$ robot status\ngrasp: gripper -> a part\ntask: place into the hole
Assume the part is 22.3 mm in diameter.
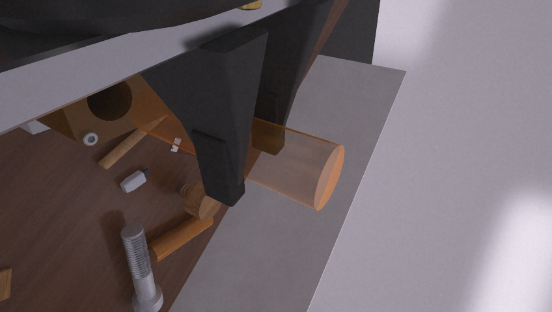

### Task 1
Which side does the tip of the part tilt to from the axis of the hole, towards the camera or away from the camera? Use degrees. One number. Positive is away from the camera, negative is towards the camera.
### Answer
4.1
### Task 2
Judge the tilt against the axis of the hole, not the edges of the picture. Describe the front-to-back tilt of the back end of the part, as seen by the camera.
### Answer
Leaning toward the camera
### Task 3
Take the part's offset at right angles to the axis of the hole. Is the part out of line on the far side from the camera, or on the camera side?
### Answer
On the far side from the camera, 2.2 mm.
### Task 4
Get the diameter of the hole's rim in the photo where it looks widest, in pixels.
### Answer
45 px
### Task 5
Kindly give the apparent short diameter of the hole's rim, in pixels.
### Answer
45 px
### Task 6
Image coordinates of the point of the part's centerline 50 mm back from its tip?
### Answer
x=233, y=140
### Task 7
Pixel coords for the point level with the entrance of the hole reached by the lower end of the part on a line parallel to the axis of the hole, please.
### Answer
x=116, y=96
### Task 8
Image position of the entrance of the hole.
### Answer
x=111, y=98
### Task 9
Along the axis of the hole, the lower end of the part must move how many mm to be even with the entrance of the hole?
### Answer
27.1 mm
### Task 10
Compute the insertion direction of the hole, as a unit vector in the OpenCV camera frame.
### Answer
[-0.86, -0.33, 0.39]
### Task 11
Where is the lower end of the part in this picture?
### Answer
x=153, y=109
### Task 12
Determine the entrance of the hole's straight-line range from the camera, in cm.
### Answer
16.0 cm
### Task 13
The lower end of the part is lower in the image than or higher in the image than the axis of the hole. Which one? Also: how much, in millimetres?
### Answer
Higher, 2.3 mm
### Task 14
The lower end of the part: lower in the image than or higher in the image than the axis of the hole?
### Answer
Higher
